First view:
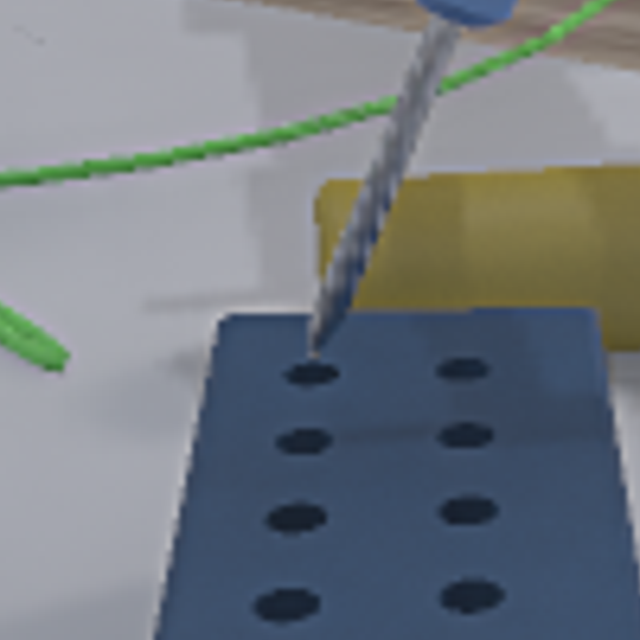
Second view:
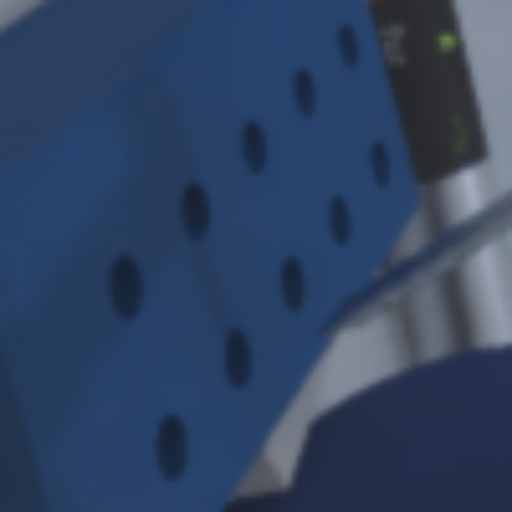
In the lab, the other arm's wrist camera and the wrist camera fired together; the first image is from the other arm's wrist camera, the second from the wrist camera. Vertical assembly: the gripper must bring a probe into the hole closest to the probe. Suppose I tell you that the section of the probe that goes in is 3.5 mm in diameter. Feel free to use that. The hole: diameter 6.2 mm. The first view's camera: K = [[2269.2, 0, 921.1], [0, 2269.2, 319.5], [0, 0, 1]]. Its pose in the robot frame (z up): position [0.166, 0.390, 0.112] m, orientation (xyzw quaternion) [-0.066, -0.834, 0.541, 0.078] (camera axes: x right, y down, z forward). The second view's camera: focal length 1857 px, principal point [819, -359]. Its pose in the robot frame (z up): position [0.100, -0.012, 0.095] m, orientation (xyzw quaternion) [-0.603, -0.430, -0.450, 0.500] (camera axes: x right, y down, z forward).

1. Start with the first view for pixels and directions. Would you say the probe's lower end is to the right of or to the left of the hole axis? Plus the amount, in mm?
Right, 1.2 mm
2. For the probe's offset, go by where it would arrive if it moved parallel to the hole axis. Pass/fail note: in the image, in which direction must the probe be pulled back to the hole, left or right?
Left
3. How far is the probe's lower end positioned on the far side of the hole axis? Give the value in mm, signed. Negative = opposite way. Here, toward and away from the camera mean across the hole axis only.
0.5
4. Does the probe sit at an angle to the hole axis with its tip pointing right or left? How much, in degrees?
Left, 23°
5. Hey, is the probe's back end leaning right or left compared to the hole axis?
Right
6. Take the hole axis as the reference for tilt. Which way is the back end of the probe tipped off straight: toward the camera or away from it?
The back end is tipped away from the camera.
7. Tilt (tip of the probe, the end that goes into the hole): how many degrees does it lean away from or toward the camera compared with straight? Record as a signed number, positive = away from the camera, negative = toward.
-3°
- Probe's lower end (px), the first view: [310, 358]
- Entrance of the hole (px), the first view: [304, 441]
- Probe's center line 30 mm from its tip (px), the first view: [416, 98]
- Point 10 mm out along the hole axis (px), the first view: [299, 356]
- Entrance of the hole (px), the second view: [237, 358]
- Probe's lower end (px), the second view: [317, 335]
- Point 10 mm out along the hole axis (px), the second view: [327, 341]
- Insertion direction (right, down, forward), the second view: [-0.97, 0.22, 0.10]
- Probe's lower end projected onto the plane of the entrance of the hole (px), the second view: [232, 352]
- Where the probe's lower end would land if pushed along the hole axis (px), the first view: [315, 439]
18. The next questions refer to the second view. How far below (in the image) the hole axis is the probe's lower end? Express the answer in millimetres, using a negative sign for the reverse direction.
-0.8
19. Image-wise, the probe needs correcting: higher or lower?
Lower
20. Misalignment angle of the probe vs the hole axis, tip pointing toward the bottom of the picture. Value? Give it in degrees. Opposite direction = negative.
19
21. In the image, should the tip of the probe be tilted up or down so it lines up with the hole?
up
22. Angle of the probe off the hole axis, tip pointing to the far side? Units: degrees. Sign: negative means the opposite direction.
14
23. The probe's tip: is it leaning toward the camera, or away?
away
